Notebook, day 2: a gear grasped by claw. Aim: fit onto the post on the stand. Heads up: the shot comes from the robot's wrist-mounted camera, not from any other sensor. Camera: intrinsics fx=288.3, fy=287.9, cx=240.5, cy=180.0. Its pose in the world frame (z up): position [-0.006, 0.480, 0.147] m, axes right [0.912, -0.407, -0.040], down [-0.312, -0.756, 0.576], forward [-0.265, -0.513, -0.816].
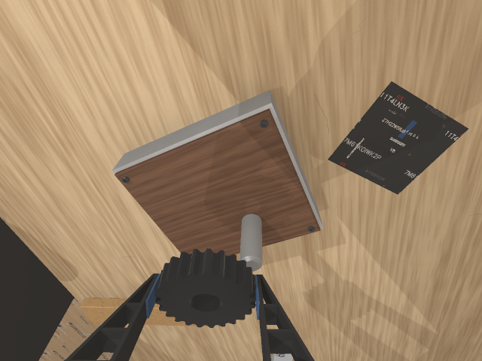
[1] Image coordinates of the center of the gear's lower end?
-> [208, 279]
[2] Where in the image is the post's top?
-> [250, 266]
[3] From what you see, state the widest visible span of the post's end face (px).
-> 16 px
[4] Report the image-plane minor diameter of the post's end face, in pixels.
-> 11 px
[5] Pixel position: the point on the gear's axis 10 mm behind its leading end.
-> [206, 297]
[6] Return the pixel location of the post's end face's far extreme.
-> [250, 271]
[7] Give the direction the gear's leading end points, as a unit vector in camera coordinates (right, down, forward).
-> [0.00, -0.60, 0.80]
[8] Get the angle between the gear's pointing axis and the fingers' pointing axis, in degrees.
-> 23°
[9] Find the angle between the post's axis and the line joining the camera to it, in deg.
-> 52°
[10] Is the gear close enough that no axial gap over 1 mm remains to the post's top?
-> No
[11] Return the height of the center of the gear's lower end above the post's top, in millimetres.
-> 15.9 mm
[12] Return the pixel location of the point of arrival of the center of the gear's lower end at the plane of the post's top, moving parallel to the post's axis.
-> [212, 254]
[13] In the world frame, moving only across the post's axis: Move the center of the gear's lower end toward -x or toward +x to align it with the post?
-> +x
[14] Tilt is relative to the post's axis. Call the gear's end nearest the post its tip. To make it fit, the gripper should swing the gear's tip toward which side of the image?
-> Right
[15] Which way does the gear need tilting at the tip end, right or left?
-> Right
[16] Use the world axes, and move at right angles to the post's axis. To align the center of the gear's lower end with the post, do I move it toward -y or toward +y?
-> -y
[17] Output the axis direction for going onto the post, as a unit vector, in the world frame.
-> [0.00, 0.00, -1.00]
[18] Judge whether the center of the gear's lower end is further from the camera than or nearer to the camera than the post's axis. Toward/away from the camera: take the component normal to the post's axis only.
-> Nearer
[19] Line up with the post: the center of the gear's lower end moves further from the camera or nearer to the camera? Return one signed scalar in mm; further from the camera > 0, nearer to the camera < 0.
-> 7.3
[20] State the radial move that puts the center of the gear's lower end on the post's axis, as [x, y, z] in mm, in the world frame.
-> [16.4, -17.1, 0.0]
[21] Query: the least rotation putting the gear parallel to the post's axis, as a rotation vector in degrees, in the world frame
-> [-2, -1, 0]
